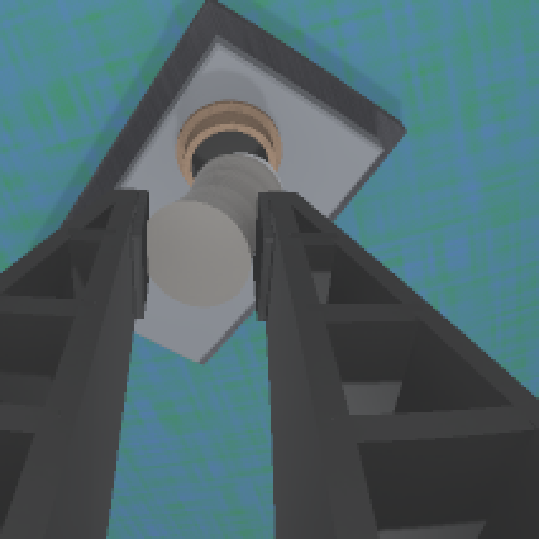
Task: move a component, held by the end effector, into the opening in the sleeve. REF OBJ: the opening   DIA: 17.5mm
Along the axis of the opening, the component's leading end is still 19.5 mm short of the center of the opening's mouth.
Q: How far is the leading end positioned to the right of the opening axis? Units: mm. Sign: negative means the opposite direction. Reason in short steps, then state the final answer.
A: Leading end at (245, 190), opening at (230, 166)
Gap along the axis ≈ 19.5 mm
Pushed straight in, it lands at (241, 146)
Its miss has a component of 12.5 px to the right
Scale that way ≈ 4.51 px/mm
Offset = 12.5 / 4.51 = 2.8 mm
Final answer: +2.8
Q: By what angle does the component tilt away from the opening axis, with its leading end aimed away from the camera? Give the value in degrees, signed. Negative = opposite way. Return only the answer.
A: +11
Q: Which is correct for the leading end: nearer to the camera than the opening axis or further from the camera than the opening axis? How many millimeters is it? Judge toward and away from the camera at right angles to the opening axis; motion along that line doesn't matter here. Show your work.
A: Leading end at (245, 190), opening at (230, 166)
Gap along the axis ≈ 19.5 mm
Pushed straight in, it lands at (241, 146)
Its miss has a component of 18.8 px nearer to the camera
Scale that way ≈ 4.05 px/mm
Offset = 18.8 / 4.05 = 4.6 mm
Final answer: Nearer, 4.6 mm
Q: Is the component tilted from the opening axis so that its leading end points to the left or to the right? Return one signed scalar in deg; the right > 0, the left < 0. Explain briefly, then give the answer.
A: Leading end at (245, 190)
30 mm back along its center line: (195, 254)
If it were straight, that would be at (253, 284)
The difference has a component of 55.9 px to the left
At about 6.44 px/mm, that's 55.9 / 6.44 = 8.7 mm
Its back end leans asin(8.7 / 30) = 17° that way, so its leading end points to the right
Final answer: +17
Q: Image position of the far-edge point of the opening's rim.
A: (232, 200)
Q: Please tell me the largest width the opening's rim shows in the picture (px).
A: 78 px
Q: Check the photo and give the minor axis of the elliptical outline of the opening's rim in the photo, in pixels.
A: 69 px
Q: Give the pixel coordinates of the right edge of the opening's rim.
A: (269, 163)
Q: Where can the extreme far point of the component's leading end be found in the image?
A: (245, 224)
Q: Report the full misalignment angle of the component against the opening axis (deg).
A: 20°
